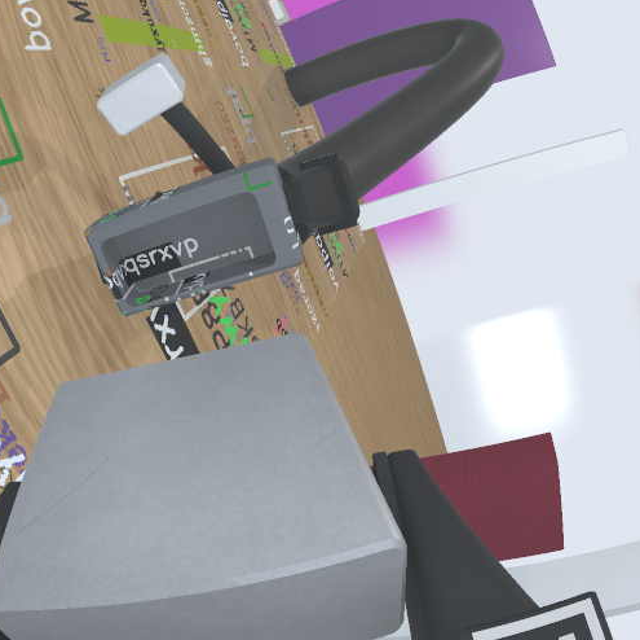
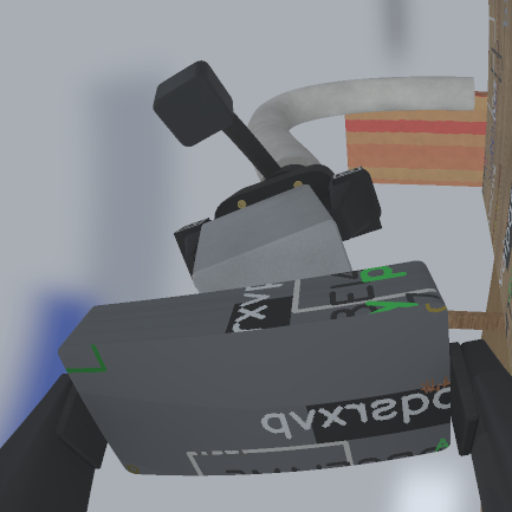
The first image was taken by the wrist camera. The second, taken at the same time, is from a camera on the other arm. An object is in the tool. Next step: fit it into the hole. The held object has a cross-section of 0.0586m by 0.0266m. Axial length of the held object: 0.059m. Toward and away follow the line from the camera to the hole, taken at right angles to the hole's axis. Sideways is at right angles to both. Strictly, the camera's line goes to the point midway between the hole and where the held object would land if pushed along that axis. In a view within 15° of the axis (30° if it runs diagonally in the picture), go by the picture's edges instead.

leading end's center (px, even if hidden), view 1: (190, 405)
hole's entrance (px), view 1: (185, 252)
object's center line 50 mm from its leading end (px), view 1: (198, 588)
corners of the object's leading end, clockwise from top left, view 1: (58, 384), (302, 332), (316, 420), (96, 466)
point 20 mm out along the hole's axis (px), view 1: (173, 274)
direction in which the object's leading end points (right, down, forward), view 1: [-0.19, -0.40, 0.90]
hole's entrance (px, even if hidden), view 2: (273, 360)
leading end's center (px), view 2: (273, 277)
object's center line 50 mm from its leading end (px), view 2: (264, 233)
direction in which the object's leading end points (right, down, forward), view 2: [0.21, 0.29, -0.93]
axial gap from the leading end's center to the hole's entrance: 71.4 mm
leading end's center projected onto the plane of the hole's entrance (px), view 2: (247, 409)
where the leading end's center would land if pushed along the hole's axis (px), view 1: (225, 279)

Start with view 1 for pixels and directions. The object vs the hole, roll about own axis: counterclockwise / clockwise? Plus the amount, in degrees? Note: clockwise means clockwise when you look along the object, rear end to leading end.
clockwise, 8.9°

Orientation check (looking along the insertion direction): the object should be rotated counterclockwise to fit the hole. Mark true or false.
True

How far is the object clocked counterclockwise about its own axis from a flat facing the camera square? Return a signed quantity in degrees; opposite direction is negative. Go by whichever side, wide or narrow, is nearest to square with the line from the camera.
13.9

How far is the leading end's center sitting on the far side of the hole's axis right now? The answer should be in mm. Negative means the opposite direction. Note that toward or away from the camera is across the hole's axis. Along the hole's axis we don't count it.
3.7

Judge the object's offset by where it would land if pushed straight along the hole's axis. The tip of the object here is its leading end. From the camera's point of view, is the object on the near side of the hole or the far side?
The far side.

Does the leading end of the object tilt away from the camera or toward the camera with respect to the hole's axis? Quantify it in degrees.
away, 7.8°

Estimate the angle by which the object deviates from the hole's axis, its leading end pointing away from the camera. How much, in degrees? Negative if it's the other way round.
7.8

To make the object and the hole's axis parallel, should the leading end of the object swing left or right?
right

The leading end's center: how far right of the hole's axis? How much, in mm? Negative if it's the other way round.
17.1
